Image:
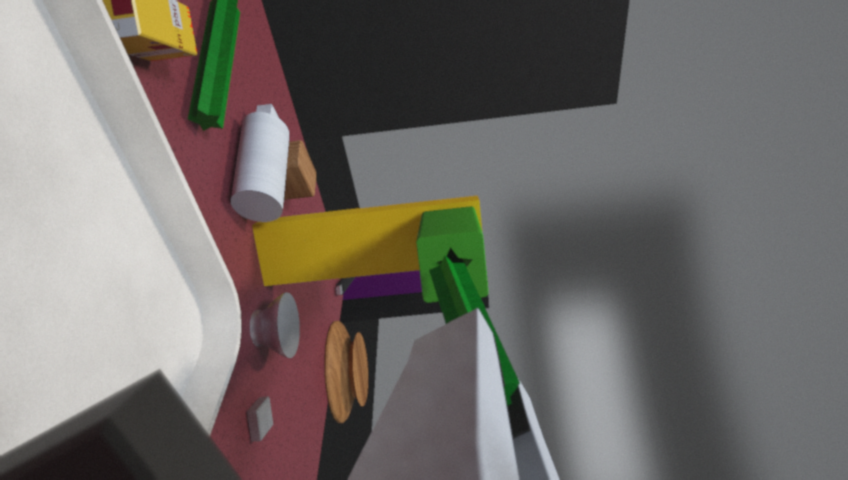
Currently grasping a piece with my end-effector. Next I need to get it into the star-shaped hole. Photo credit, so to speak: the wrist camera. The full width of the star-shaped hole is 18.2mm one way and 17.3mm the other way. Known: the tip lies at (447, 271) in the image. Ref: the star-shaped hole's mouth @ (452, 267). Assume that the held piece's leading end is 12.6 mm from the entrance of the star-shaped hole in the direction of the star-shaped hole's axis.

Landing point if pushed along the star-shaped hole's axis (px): (447, 262)
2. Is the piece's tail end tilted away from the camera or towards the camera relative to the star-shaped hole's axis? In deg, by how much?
9.0° away
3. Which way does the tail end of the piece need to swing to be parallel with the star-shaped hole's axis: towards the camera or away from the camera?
Towards
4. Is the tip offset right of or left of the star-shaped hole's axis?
Left
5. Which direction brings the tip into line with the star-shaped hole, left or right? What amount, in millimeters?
2.3 mm right
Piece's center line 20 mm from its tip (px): (456, 295)
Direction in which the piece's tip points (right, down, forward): [-0.13, -0.38, 0.92]
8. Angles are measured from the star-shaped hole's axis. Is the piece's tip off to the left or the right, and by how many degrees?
The left, 8.9°
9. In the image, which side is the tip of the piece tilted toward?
Left
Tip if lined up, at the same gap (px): (453, 277)
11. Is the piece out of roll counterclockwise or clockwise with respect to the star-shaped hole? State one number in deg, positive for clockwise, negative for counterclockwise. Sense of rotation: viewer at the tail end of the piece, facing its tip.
-2.5
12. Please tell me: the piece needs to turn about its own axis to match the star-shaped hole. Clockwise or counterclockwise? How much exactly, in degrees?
2.5° clockwise
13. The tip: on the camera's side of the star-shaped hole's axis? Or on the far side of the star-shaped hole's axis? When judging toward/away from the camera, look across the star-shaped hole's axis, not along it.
Camera's side
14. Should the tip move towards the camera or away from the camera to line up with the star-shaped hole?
Away
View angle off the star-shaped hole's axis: 17.6°
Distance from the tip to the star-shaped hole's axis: 3.5 mm
